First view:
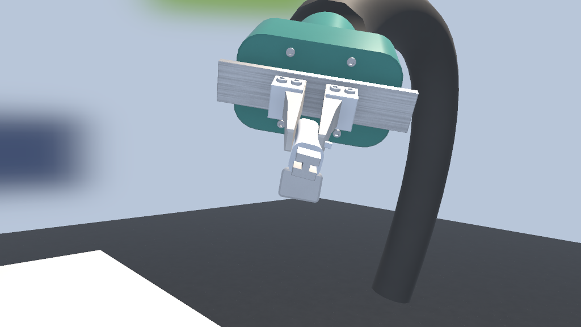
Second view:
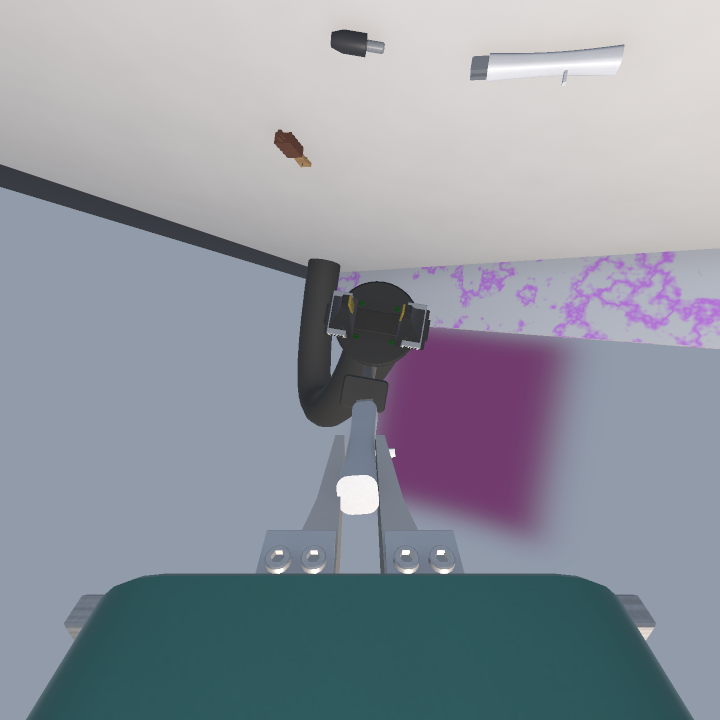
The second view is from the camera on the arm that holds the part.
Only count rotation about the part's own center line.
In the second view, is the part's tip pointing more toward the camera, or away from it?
Away
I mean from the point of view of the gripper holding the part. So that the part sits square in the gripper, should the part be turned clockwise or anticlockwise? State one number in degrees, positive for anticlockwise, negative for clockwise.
-6
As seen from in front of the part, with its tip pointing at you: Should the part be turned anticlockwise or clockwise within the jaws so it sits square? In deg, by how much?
6° anticlockwise
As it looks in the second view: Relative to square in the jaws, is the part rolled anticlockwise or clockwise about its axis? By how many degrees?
6° anticlockwise
